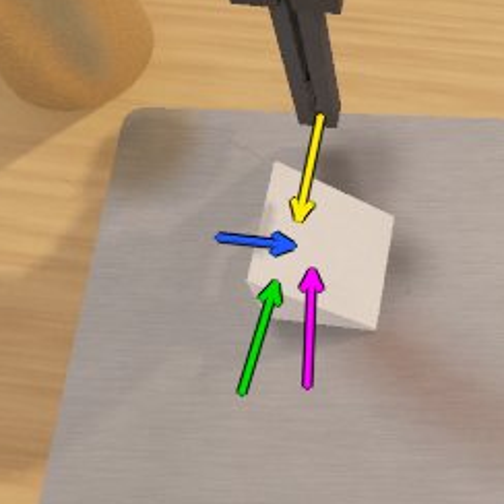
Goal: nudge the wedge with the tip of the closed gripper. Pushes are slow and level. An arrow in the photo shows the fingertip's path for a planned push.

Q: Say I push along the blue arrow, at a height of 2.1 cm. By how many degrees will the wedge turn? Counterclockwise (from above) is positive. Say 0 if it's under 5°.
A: 0

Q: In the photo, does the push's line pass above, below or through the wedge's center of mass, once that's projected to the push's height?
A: Through it

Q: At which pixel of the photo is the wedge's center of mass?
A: [312, 252]

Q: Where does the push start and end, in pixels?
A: From [219, 237] to [291, 245]
